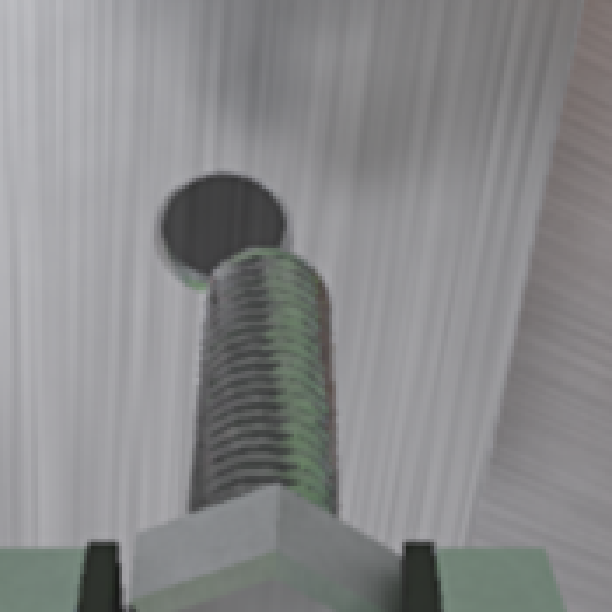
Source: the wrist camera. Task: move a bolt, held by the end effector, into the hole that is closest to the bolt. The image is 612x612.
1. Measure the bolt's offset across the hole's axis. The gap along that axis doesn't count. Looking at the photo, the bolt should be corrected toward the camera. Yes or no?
No

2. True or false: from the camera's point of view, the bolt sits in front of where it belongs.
True

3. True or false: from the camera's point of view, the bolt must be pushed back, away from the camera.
True

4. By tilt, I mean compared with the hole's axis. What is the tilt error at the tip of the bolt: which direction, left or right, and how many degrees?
Right, 2°

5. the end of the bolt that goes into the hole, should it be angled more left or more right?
left

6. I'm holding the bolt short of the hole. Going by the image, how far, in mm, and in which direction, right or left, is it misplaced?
3.3 mm, right

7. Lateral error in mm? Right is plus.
3.3 mm
